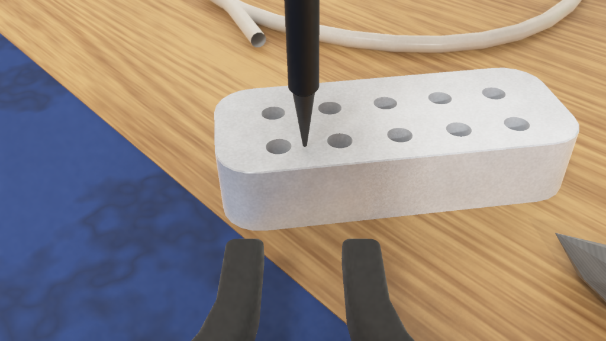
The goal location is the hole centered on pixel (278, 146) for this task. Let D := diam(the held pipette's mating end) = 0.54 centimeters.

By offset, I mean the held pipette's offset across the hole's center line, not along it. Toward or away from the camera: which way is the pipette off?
Toward the camera

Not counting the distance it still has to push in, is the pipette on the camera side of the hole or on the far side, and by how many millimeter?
On the camera side, 1 mm.

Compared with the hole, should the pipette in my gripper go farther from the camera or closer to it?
It should go farther from the camera.

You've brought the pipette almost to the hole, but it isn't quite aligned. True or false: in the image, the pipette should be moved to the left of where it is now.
True

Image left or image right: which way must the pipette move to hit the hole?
Image left

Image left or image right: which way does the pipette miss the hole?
Image right

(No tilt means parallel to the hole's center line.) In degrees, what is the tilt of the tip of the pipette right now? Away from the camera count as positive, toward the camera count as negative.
+8.0°

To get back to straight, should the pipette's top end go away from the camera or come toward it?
Away

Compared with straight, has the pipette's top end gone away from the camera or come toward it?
Toward
